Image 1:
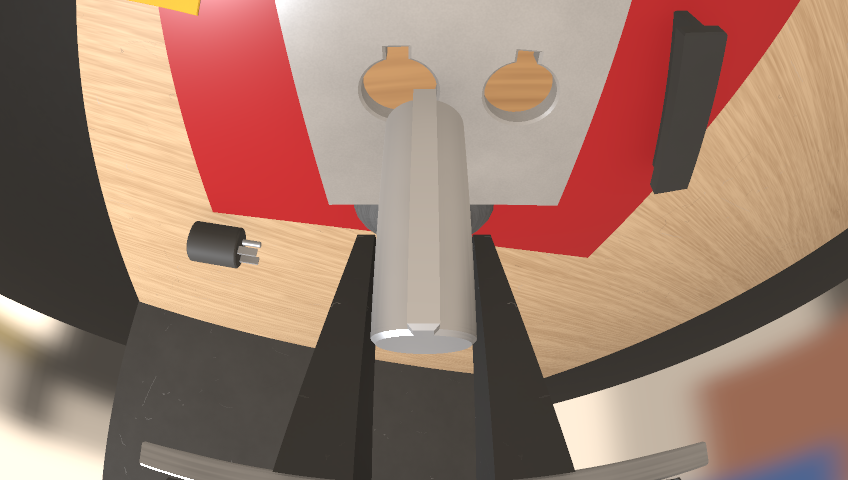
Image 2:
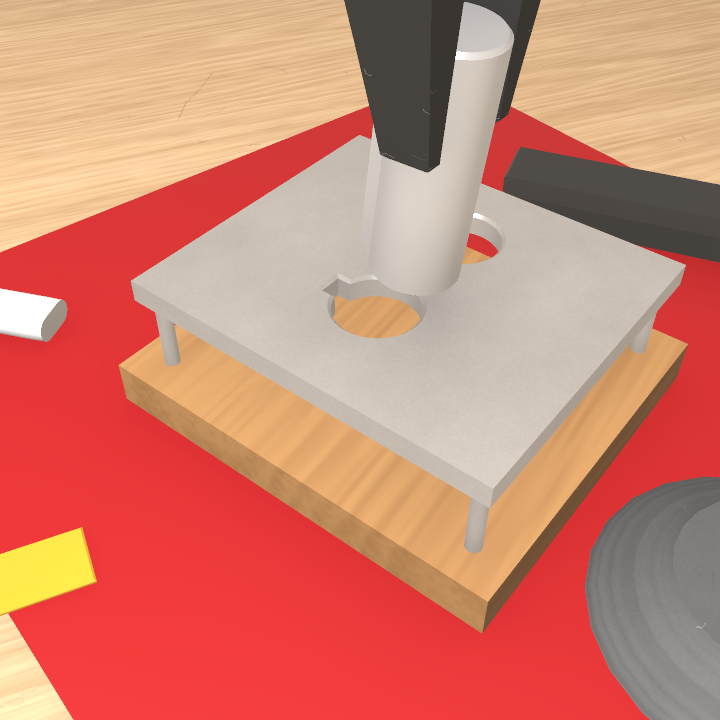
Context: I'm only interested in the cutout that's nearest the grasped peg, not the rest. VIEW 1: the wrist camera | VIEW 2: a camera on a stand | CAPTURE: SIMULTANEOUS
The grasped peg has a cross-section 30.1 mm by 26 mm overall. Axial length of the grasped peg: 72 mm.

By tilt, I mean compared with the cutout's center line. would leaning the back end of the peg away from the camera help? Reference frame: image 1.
no

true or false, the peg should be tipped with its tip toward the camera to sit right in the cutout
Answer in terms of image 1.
false

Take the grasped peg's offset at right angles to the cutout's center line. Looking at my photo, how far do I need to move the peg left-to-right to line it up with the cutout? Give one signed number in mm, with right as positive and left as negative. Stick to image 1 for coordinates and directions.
-9.2 mm

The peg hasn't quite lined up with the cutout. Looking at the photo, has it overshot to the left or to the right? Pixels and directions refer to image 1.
It has overshot to the right.

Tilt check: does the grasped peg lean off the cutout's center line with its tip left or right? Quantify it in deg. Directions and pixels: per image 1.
0 deg

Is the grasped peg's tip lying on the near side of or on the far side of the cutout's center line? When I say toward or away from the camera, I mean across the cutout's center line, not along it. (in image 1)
far side

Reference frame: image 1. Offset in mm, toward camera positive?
-5.6 mm
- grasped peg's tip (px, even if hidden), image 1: [424, 125]
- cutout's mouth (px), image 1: [398, 92]
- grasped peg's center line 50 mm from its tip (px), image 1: [424, 263]
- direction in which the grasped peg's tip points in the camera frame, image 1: [0.00, -0.89, 0.46]
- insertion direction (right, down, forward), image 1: [0.00, -0.83, 0.56]
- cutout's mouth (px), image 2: [376, 305]
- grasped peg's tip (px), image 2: [414, 267]
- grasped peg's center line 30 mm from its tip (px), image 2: [429, 179]
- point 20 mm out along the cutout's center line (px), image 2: [378, 248]
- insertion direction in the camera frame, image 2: [0.00, 0.73, 0.69]
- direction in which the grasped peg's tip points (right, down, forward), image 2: [-0.09, 0.67, 0.73]
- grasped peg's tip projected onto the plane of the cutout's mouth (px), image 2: [412, 298]
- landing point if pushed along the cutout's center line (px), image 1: [424, 105]

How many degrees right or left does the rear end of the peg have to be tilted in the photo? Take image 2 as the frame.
5° left.

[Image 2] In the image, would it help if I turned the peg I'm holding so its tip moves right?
Yes

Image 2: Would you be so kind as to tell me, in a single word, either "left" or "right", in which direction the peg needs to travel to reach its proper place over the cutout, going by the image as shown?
left

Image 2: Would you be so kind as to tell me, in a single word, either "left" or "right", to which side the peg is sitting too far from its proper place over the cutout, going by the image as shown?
right
